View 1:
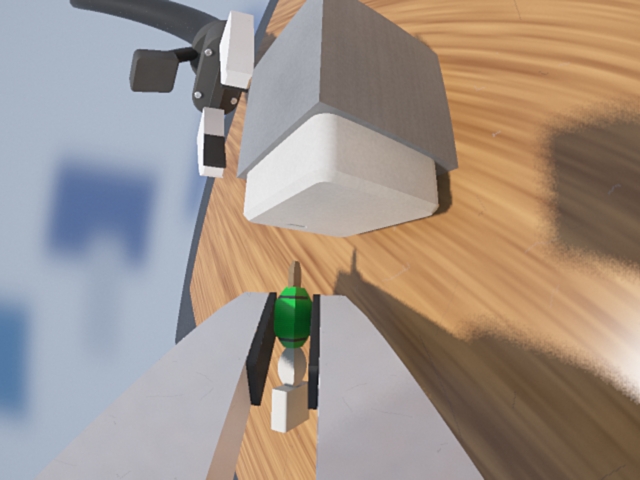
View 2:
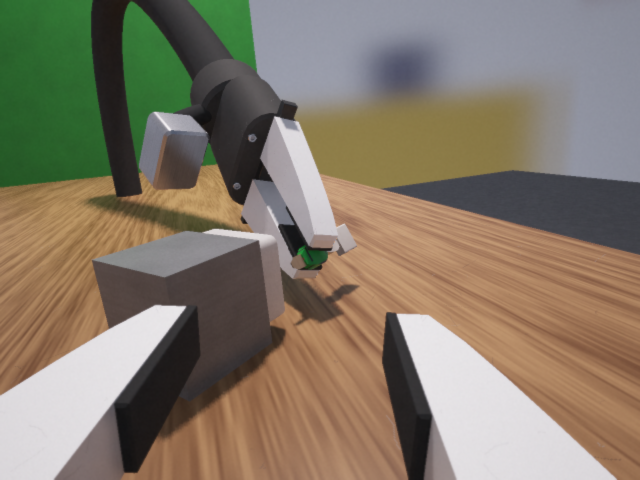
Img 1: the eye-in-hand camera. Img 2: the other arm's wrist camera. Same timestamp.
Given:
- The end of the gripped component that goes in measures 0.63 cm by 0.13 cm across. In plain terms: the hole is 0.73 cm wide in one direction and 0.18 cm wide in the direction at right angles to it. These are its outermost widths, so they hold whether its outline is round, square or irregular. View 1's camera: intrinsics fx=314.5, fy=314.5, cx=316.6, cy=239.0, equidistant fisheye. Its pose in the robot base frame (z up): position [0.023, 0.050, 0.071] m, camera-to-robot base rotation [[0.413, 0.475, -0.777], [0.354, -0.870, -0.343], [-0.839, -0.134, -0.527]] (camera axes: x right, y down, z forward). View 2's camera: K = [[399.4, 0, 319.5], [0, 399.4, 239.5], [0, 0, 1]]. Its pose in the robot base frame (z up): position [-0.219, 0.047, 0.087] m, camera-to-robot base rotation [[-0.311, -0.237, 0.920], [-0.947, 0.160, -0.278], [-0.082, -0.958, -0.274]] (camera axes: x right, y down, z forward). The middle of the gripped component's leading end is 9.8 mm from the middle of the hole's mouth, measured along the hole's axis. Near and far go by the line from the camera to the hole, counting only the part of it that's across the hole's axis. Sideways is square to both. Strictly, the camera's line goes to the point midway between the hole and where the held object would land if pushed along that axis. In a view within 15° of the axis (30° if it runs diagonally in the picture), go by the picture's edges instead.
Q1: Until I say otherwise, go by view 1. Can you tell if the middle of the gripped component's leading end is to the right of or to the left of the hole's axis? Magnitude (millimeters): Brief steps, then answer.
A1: Tip at [296, 261], hole at [296, 225]
Gap along the axis ≈ 9.8 mm
Pushed straight in, it lands at [297, 229]
Its miss has a component of 1.4 px to the right
Scale that way ≈ 3.36 px/mm
Offset = 1.4 / 3.36 = 0.4 mm
Final answer: Right, 0.4 mm
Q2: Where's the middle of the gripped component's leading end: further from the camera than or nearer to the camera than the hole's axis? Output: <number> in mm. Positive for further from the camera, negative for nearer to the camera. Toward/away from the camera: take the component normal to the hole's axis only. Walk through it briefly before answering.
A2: View 1: tip at [296, 261], hole at [296, 225]
View 2: tip at [292, 265], hole at [271, 266]
Let g be the gap along the axis, d the offset away from view 1's camera, and s the offset to the right in view 1
s ≈ 0.4 mm
In view 1 it looks 10.5 mm out along the axis: 0.97 g + 0.24 d = 10.5
In view 2 it looks 3.6 mm across the axis (down is positive): 0.82 d + 0.57 s = 3.6
Solving: g = 9.8 mm, d = 4.1 mm
Final answer: +4.1
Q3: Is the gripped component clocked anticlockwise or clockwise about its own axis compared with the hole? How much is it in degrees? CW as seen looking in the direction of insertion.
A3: Clockwise, 30 degrees
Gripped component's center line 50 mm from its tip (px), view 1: [291, 423]
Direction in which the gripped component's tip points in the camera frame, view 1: [0.03, -0.98, 0.20]
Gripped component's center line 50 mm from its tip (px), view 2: [347, 236]
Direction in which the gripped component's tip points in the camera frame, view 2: [-0.57, 0.27, -0.78]
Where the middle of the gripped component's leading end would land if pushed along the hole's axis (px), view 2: [278, 272]
